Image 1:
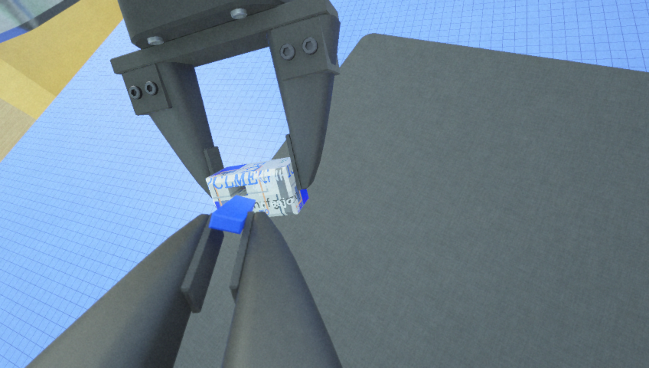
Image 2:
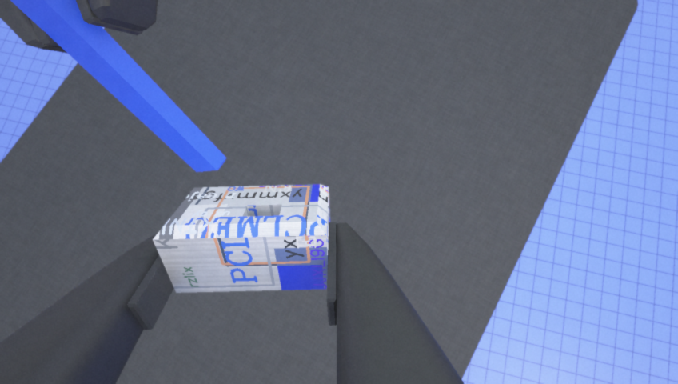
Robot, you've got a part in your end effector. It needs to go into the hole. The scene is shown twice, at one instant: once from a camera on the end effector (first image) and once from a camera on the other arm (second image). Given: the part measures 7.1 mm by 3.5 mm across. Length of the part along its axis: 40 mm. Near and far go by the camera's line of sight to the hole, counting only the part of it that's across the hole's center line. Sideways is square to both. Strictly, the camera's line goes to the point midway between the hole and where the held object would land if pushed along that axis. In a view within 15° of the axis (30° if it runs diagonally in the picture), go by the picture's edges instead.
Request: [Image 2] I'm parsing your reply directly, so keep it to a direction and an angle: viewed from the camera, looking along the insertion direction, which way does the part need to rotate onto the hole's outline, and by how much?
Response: counterclockwise 27°
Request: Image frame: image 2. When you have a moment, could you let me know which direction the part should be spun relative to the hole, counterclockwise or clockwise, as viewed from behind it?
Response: Counterclockwise
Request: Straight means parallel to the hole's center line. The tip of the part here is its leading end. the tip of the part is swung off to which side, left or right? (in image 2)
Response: right
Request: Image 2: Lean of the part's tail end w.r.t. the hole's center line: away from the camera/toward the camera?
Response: toward
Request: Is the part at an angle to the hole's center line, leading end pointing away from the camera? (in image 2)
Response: yes
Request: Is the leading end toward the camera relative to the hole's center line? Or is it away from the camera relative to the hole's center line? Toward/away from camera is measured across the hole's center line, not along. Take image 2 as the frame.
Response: away
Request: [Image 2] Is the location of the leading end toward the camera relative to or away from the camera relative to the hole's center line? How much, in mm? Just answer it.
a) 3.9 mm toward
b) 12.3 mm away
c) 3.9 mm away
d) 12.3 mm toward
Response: c
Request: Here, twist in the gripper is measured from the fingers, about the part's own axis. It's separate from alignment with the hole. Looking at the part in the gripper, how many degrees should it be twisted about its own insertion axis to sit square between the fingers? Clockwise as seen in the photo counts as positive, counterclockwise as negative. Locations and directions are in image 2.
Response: -17°
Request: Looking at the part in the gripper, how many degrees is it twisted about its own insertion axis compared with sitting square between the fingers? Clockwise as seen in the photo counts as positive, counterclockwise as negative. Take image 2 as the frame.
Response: 17°
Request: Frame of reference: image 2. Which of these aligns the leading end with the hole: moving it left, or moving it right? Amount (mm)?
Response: 8.1 mm right
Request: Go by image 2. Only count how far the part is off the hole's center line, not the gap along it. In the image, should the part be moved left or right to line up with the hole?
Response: Right
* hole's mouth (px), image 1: (237, 191)
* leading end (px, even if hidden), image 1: (244, 201)
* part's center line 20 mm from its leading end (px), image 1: (237, 210)
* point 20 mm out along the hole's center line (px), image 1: (209, 213)
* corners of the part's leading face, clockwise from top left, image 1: (237, 196), (254, 200), (252, 207), (235, 203)
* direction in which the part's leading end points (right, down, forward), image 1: [-0.16, -0.07, 0.98]
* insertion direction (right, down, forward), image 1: [0.22, -0.35, 0.91]
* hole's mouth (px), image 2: (262, 210)
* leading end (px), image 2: (212, 166)
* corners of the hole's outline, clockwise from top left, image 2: (247, 205), (282, 204), (279, 215), (242, 216)
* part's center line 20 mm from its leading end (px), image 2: (128, 84)
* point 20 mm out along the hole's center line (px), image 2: (246, 124)
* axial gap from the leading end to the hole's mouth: 11.0 mm
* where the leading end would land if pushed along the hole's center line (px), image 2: (224, 209)
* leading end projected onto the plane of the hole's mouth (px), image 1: (257, 190)
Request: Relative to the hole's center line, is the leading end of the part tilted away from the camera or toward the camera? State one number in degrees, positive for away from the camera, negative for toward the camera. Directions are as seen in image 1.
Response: +28
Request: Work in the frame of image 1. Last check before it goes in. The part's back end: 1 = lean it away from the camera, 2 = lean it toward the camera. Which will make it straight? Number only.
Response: 1
